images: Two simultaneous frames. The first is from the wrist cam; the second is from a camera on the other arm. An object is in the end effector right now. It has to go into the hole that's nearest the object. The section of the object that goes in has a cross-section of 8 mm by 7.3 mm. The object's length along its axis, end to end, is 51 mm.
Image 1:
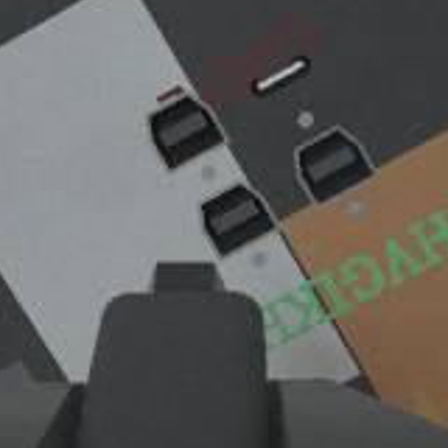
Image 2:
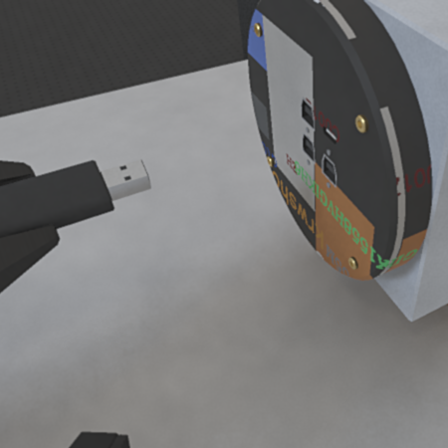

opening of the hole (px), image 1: [183, 130]
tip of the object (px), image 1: [186, 296]
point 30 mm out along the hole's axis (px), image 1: [175, 192]
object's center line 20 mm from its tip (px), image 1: [180, 373]
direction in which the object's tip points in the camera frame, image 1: [0.00, -0.26, 0.97]
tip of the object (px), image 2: [146, 172]
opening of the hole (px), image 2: [307, 113]
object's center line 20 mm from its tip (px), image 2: [76, 193]
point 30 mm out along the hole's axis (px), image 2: [224, 138]
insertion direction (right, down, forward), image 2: [0.86, -0.35, 0.37]
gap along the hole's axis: 56 mm
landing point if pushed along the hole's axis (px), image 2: [307, 122]
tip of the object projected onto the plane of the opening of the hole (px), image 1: [197, 155]
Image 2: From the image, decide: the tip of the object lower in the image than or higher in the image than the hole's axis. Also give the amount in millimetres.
lower, 3 mm
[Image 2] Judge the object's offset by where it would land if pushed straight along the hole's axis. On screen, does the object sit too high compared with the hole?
No
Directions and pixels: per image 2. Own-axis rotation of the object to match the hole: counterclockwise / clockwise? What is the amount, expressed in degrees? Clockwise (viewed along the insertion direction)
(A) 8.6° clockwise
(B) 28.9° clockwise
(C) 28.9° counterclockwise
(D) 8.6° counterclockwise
C
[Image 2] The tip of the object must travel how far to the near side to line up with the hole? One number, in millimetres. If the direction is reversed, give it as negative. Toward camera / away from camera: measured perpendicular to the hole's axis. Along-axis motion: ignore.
2
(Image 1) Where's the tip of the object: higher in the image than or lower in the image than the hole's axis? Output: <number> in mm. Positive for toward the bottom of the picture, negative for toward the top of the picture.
3
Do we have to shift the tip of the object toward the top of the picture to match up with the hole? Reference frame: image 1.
yes
